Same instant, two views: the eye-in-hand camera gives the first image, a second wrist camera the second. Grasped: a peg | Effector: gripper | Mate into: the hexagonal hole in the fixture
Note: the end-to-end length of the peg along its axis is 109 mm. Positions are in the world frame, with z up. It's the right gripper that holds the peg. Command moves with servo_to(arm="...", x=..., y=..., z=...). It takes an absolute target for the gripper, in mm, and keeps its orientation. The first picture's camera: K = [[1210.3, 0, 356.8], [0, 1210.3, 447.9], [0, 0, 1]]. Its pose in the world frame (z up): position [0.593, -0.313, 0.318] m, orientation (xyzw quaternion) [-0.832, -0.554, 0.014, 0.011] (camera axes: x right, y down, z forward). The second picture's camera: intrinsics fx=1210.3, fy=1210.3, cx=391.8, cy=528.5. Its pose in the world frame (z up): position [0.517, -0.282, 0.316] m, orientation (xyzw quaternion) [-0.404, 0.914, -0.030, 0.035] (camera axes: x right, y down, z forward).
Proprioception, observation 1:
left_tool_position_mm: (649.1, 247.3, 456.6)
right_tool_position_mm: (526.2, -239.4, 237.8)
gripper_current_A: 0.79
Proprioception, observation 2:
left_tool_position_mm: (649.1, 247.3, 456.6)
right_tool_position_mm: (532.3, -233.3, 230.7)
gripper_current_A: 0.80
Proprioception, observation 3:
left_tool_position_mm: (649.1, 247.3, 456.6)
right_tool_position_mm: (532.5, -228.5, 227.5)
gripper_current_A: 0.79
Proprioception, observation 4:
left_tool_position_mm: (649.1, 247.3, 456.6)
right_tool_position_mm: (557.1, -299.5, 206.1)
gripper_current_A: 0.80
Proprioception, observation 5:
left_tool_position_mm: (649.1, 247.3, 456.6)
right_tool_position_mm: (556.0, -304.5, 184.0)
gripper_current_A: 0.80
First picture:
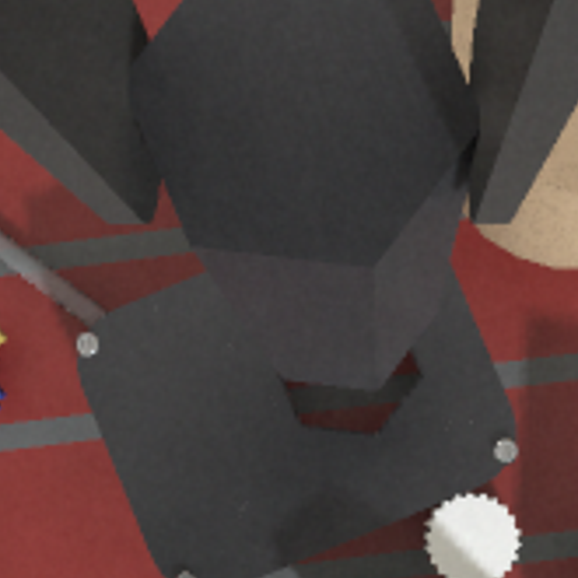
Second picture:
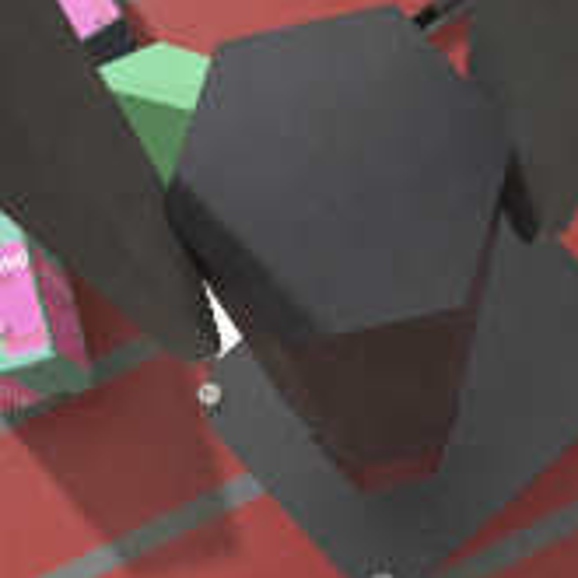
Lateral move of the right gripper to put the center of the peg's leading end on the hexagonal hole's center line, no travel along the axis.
servo_to(arm="right", x=559.8, y=-306.2, z=184.0)
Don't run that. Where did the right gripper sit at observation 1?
(526.2, -239.4, 237.8)
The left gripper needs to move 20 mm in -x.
servo_to(arm="left", x=629.1, y=247.3, z=456.6)
